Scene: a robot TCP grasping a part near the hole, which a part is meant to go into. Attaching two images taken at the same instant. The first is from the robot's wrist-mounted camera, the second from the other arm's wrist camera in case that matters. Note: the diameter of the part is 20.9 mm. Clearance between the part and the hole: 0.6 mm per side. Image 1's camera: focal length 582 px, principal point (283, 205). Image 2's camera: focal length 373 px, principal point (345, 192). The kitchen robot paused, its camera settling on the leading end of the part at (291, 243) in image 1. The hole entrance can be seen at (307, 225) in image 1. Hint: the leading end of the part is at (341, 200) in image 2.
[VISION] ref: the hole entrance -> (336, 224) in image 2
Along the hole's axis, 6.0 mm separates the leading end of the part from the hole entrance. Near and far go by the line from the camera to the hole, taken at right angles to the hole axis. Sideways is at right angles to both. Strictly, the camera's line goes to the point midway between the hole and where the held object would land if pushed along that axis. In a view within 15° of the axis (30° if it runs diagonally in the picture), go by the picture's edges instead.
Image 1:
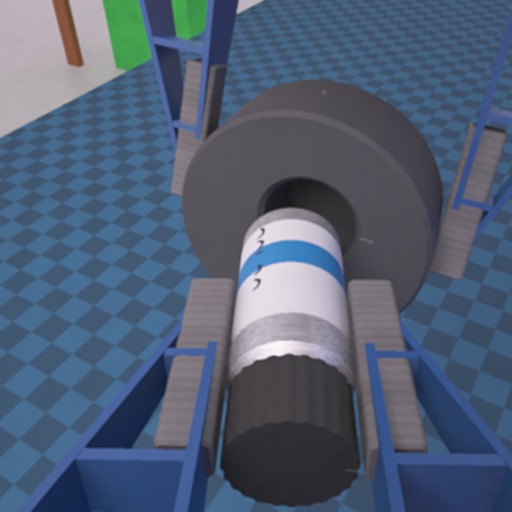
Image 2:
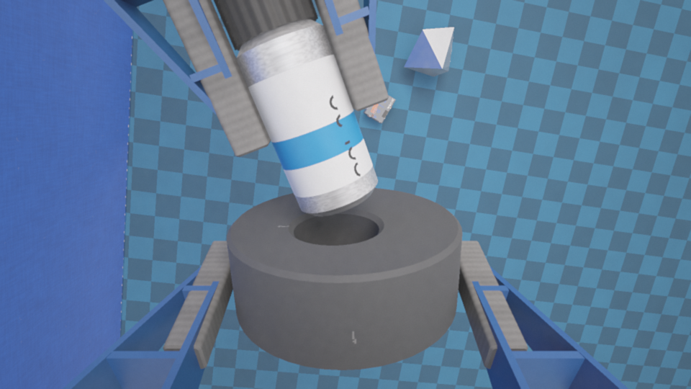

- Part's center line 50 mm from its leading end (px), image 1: (290, 443)
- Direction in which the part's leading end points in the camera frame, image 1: [0.02, -0.53, 0.85]
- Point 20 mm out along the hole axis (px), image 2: (333, 147)
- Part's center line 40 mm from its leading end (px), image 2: (279, 42)
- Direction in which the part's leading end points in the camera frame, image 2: [0.34, 0.89, 0.30]
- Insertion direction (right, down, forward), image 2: [0.03, 0.95, 0.30]
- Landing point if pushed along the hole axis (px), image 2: (342, 222)
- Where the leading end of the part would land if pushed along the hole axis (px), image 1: (300, 229)
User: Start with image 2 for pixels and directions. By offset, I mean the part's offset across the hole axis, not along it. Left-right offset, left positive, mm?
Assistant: -1.6 mm
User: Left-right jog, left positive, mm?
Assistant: 1.6 mm
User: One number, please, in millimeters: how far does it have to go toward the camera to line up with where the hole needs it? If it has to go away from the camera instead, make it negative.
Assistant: +1.6 mm
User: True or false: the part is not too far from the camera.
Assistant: False
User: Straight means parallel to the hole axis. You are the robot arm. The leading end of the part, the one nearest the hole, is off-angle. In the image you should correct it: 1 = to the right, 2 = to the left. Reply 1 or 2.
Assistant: 2
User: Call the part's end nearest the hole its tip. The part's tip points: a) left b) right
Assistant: b
